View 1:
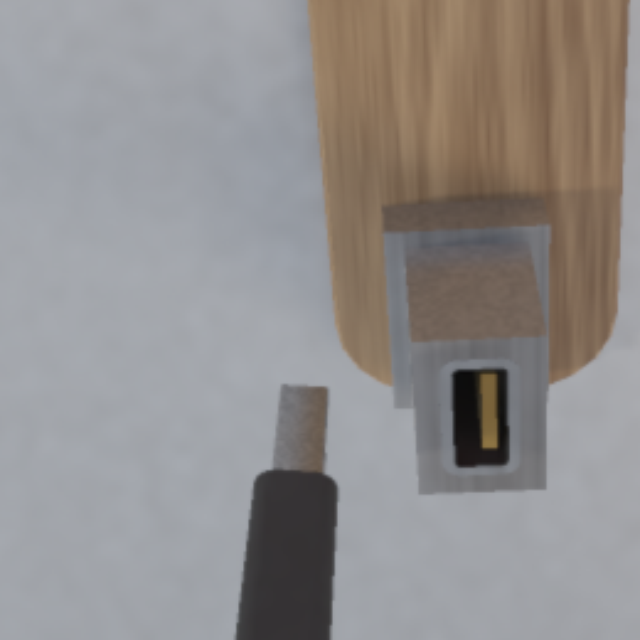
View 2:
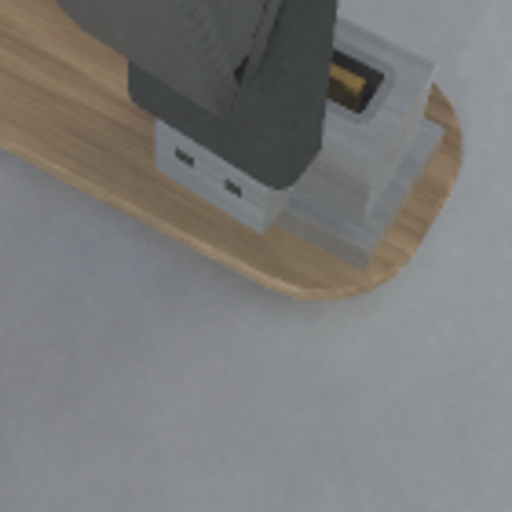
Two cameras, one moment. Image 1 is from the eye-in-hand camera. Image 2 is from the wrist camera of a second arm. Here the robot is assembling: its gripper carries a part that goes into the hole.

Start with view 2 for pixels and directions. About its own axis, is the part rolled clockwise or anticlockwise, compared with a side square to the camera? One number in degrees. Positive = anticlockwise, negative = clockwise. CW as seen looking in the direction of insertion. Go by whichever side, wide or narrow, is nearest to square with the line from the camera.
-33
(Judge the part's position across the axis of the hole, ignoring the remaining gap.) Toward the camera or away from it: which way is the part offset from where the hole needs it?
Toward
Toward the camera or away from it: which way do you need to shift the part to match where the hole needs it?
Away
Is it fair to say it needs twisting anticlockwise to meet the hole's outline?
Yes
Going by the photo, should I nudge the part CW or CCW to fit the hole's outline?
Nudge it 6° CCW.
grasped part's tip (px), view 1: (303, 431)
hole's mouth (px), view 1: (480, 418)
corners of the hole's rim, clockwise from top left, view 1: (450, 369), (508, 367), (509, 465), (454, 467)
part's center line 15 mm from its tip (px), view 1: (292, 568)
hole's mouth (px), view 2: (314, 65)
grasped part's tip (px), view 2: (222, 184)
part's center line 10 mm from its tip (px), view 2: (224, 131)
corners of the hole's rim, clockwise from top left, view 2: (269, 15), (386, 75), (361, 115), (242, 55)
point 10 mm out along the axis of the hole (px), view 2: (325, 6)
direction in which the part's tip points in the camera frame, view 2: [-0.02, 0.43, 0.90]
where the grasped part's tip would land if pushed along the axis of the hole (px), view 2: (221, 192)
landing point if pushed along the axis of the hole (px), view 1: (303, 419)
